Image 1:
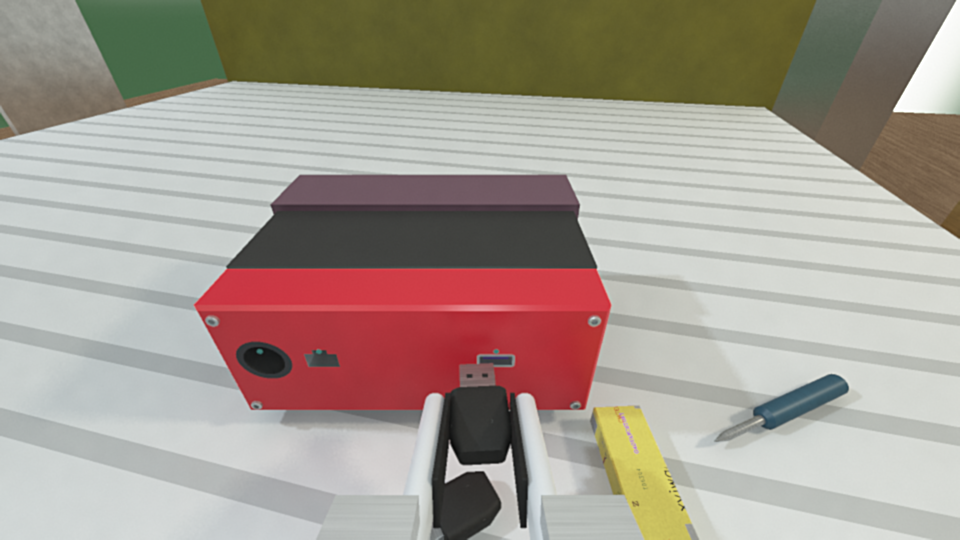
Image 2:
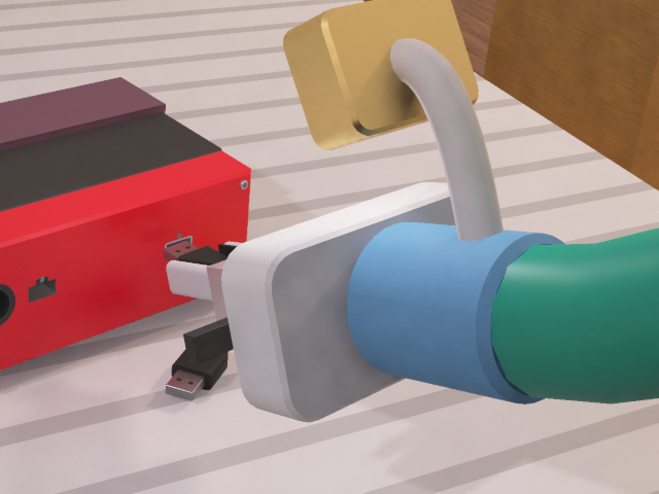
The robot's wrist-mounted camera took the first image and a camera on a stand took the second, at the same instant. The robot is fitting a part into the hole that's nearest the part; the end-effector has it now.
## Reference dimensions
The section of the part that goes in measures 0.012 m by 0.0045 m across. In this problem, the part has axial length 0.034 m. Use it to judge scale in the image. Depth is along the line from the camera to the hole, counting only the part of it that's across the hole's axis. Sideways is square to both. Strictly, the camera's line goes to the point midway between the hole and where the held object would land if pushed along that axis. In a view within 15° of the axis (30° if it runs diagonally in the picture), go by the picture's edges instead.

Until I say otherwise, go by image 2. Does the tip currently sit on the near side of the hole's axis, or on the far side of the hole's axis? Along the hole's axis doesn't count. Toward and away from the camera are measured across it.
Near side

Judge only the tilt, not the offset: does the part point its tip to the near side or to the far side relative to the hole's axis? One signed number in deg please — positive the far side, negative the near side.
-1
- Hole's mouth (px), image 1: (495, 360)
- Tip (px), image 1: (476, 367)
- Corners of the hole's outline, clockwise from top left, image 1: (479, 356), (512, 356), (511, 365), (479, 365)
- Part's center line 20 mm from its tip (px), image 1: (479, 415)
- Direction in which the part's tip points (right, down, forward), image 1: [-0.06, -0.55, 0.84]
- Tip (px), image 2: (174, 249)
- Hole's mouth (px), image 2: (178, 246)
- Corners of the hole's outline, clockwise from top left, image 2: (166, 245), (190, 237), (190, 247), (166, 254)
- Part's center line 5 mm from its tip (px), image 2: (181, 253)
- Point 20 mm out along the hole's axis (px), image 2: (206, 266)
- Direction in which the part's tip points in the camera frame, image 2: [-0.70, -0.38, 0.60]
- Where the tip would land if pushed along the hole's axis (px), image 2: (164, 241)
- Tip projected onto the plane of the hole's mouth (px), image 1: (476, 352)
